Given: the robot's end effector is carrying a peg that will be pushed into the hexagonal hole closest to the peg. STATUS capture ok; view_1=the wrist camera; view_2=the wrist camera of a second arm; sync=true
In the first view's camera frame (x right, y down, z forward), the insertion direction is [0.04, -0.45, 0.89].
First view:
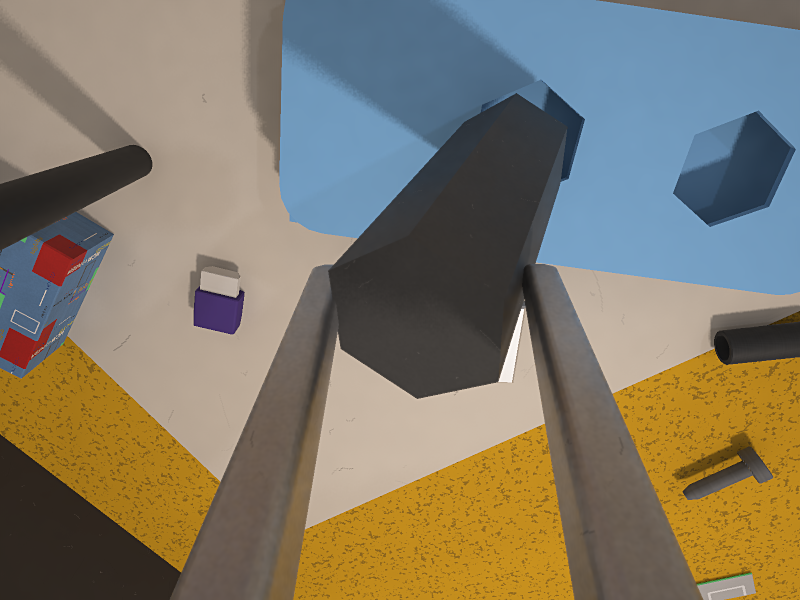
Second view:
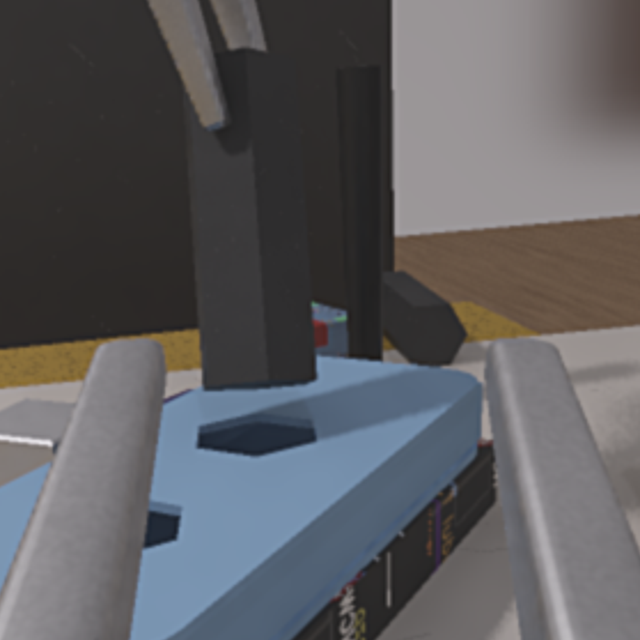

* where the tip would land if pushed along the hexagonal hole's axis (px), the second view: (261, 426)

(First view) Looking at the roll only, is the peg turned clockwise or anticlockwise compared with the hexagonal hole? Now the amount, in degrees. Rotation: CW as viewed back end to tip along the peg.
anticlockwise, 8.9°

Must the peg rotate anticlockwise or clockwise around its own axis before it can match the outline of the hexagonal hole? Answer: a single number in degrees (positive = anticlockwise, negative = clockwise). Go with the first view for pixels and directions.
-8.9
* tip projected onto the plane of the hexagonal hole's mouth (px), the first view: (506, 146)
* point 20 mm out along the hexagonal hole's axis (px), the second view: (252, 368)

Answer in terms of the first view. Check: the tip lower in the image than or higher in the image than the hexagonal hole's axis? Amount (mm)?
lower, 1.2 mm

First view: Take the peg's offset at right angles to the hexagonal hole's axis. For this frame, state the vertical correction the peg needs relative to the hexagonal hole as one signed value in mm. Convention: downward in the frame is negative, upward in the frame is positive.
+1.2 mm
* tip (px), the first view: (512, 153)

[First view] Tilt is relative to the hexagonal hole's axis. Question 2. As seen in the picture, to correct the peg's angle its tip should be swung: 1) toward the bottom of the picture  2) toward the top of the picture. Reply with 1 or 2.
1

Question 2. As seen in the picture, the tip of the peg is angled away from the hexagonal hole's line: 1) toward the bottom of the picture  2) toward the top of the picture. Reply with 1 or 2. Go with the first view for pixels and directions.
2
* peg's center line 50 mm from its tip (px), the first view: (474, 219)
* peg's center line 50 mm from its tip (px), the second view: (247, 218)
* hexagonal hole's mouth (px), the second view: (256, 433)
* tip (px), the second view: (259, 385)

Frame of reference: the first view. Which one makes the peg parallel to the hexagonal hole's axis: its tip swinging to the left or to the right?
left
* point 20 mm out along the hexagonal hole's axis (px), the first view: (538, 153)
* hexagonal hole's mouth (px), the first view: (526, 142)
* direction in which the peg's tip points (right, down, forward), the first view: [0.36, -0.55, 0.76]

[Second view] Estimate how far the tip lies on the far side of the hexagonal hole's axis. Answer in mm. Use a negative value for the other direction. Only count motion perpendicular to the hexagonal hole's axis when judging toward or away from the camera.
+6.6
